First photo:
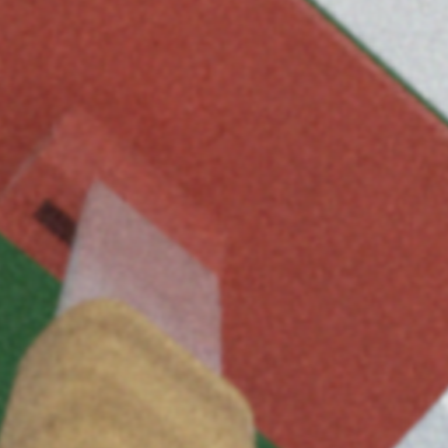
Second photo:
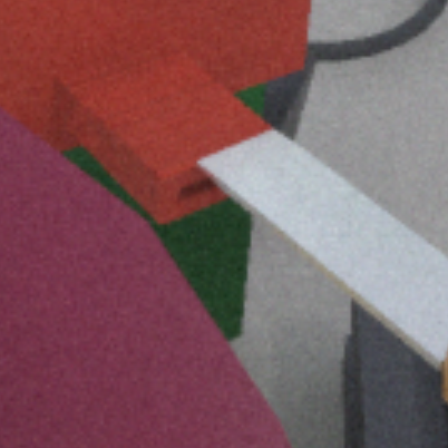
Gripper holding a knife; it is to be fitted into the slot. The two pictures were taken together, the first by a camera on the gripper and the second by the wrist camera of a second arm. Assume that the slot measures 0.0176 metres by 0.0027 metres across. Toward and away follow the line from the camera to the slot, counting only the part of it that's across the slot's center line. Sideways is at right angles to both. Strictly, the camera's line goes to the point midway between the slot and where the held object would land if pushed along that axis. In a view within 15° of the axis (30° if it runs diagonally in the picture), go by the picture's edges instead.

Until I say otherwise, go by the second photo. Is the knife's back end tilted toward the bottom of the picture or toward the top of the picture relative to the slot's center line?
Up

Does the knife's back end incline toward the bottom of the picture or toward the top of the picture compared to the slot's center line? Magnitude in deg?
Up, 2.3 degrees

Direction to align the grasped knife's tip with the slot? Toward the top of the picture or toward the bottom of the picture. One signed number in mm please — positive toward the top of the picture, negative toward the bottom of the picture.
-5.4

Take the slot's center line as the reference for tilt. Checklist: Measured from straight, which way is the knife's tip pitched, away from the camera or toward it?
The tip is pitched 1.7° toward the camera.

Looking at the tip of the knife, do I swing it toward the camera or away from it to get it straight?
Away

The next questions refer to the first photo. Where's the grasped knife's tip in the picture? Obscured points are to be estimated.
(154, 231)

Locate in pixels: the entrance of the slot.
(103, 260)

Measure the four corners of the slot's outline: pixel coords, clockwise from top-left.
(46, 197), (175, 303), (159, 321), (29, 216)

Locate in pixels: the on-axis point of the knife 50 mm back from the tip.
(139, 375)

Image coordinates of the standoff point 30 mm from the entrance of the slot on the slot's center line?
(75, 332)

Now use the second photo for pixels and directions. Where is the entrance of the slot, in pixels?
(222, 178)

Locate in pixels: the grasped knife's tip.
(236, 146)

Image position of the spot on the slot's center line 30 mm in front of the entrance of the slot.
(334, 281)

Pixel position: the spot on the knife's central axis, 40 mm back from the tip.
(403, 280)

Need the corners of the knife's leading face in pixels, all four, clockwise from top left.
(196, 161), (274, 129), (273, 133), (196, 165)

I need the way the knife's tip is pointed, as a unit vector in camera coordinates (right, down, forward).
[-0.67, -0.39, 0.63]

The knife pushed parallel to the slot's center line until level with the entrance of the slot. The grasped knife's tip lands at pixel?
(234, 145)

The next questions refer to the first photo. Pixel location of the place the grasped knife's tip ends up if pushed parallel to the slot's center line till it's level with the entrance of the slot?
(154, 230)

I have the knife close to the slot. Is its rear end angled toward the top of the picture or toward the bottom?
Bottom
